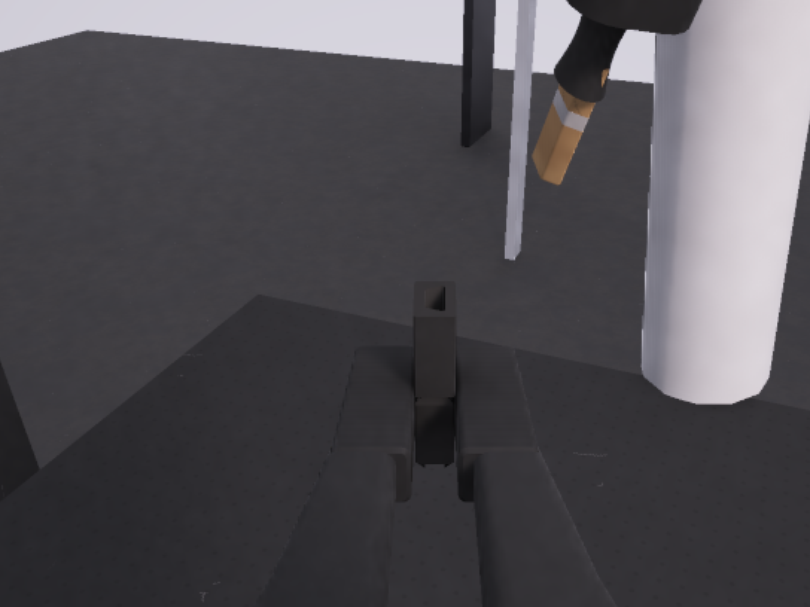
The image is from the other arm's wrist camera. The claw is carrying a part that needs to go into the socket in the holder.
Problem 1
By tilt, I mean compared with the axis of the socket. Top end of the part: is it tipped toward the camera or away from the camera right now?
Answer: toward
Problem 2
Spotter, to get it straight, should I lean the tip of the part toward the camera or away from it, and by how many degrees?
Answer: Toward the camera, 16.4°
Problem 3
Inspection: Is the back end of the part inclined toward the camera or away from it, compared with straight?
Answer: The back end is inclined 16.4° toward the camera.
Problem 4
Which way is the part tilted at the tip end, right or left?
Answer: Left
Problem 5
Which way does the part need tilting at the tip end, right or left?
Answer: Right
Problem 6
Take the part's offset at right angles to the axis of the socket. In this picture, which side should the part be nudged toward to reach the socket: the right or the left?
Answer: It should be nudged toward the left.
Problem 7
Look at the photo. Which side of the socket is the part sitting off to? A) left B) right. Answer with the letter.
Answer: B
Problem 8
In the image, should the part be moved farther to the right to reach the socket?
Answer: No
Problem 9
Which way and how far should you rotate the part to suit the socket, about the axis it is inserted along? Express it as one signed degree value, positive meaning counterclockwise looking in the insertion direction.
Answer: -11.5°
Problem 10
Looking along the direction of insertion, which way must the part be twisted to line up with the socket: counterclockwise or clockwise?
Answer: clockwise
